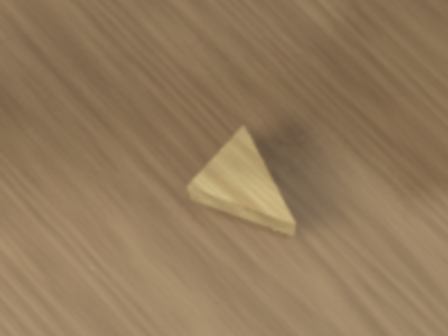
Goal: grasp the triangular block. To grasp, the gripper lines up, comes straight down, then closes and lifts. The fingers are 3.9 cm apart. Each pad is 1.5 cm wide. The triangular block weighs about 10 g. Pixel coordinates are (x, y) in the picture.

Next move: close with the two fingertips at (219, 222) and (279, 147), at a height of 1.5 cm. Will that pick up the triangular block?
Yes
